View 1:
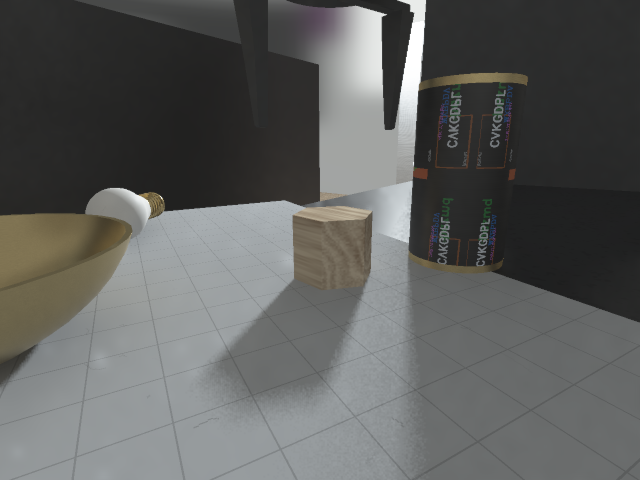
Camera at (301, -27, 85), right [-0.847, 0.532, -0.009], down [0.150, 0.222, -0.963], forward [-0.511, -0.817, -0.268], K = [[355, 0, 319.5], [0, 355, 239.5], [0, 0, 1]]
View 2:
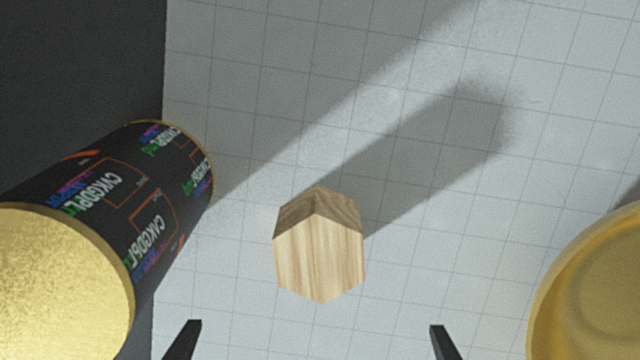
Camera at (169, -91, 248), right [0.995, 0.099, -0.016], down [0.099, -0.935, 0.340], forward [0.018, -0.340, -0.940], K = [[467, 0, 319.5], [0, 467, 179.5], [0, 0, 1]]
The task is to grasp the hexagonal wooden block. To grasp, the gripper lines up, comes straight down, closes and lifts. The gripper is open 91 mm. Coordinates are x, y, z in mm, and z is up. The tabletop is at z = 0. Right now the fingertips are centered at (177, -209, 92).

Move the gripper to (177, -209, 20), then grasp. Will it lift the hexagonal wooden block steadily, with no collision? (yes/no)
yes

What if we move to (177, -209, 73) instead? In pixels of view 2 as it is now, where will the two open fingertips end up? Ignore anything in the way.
(213, 294) and (420, 299)

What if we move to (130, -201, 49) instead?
(128, 242) and (316, 246)
